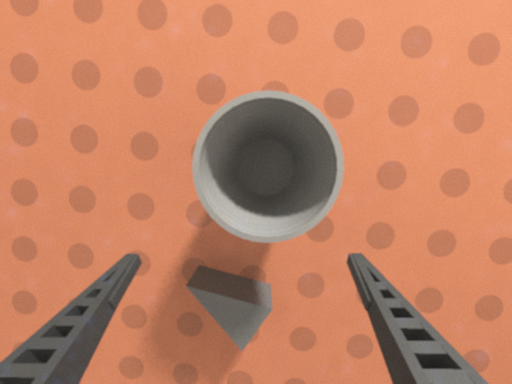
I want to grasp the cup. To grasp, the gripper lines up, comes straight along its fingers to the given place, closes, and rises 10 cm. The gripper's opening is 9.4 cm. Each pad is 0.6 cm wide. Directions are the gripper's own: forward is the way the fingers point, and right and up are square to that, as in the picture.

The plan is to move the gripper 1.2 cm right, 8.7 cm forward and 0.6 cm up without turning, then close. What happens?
It's held firmly, and lifts cleanly.

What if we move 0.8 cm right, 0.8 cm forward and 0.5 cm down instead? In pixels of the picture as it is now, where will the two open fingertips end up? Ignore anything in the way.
[166, 253] and [356, 253]

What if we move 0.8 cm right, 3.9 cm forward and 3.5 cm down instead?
[192, 250] and [331, 250]

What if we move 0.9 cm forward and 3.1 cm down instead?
[163, 285] and [332, 285]

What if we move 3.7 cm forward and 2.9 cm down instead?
[177, 246] and [321, 245]

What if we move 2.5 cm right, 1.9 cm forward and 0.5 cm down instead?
[203, 238] and [382, 237]

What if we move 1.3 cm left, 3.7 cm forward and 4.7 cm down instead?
[164, 265] and [299, 265]

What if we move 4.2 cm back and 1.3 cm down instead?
[97, 379] and [379, 383]

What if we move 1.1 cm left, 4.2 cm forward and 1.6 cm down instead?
[159, 226] and [304, 225]
